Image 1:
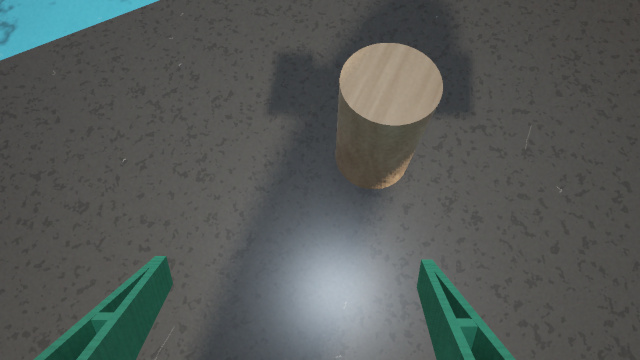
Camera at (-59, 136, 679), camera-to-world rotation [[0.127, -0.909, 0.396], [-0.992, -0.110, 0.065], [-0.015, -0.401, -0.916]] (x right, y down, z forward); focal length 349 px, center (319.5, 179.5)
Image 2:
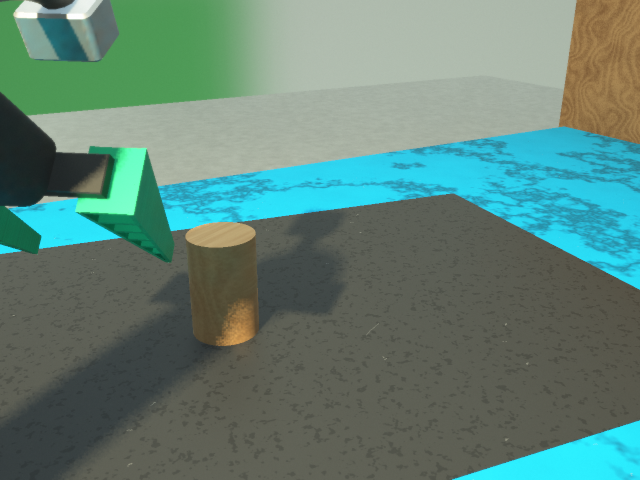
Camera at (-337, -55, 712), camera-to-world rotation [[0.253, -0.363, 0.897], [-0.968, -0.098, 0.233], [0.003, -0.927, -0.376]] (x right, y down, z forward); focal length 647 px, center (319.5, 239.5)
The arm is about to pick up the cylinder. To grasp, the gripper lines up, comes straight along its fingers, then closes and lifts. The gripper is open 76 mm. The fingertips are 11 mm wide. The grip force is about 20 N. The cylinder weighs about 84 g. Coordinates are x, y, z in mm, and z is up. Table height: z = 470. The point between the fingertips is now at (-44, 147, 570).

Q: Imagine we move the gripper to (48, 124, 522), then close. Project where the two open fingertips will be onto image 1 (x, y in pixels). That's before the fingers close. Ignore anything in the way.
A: (301, 116) and (444, 117)

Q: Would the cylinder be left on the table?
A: No

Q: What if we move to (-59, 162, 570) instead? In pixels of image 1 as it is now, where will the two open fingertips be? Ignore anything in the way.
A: (106, 317) and (367, 321)

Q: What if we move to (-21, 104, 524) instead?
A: (322, 249) and (493, 251)

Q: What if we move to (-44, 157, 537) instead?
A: (181, 281) and (373, 283)

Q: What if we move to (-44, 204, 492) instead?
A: (127, 281) and (272, 283)

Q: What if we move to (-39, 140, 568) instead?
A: (200, 259) and (441, 262)

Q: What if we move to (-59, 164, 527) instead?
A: (163, 321) and (351, 325)

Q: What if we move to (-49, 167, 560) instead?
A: (119, 285) and (349, 288)
